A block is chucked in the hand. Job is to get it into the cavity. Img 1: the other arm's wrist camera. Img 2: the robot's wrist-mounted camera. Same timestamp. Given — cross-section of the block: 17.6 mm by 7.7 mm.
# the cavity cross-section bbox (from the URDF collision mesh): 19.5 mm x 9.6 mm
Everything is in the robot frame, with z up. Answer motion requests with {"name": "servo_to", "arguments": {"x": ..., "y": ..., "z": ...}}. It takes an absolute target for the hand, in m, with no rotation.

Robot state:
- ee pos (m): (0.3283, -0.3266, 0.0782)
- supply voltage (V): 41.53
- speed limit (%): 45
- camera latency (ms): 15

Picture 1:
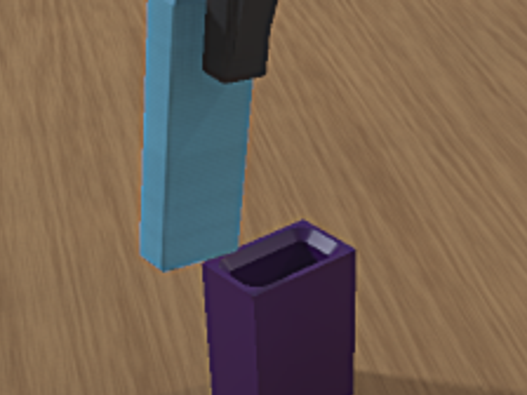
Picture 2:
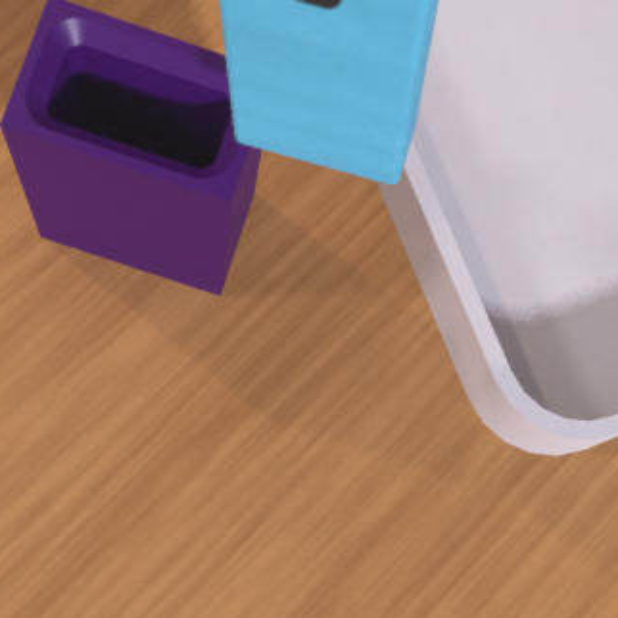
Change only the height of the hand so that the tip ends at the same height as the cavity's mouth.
{"name": "servo_to", "arguments": {"x": 0.3283, "y": -0.3266, "z": 0.0706}}
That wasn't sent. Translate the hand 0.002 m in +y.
{"name": "servo_to", "arguments": {"x": 0.3283, "y": -0.3246, "z": 0.0782}}
